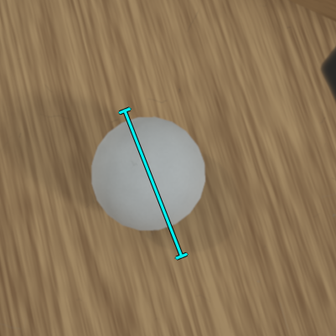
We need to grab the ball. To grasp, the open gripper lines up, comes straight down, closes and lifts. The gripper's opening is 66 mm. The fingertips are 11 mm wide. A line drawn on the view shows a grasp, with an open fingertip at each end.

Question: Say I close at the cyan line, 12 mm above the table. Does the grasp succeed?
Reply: Yes
